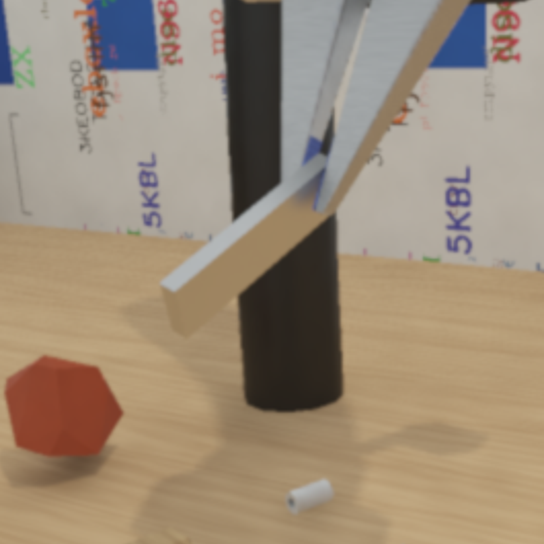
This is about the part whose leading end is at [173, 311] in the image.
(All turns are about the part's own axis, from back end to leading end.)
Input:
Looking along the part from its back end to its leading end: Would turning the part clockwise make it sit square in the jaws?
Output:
yes

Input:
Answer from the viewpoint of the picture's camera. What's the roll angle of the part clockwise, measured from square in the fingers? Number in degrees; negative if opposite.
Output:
19
